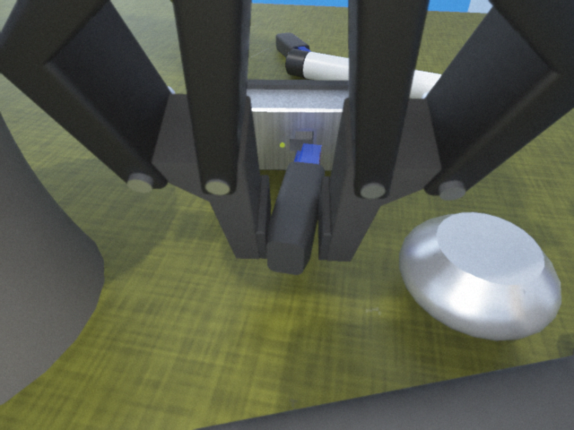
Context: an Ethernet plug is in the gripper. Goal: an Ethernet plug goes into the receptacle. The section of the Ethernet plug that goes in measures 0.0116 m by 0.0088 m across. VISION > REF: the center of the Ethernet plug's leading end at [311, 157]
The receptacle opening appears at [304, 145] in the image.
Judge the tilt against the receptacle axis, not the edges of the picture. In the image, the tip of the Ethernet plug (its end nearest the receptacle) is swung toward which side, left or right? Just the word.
right
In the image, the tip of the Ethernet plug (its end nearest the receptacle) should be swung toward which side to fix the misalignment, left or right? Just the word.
left
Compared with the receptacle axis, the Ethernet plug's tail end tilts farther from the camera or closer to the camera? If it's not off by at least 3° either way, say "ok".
ok
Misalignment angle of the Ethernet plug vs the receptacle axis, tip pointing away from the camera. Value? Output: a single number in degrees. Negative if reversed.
+1
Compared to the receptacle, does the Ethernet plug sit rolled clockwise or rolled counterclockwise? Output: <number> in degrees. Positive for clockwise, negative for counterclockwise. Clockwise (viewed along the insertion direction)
+1
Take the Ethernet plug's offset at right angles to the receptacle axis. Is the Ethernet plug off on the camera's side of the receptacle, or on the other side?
the other side
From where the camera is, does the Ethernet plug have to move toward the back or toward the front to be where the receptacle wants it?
front
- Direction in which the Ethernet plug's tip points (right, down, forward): [0.19, -0.65, 0.73]
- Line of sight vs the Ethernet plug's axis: 32°
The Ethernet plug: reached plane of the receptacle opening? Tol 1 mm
No
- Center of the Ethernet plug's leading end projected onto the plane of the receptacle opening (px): [311, 147]
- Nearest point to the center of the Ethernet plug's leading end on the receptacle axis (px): [304, 155]
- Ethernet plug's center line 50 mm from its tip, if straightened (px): [314, 256]
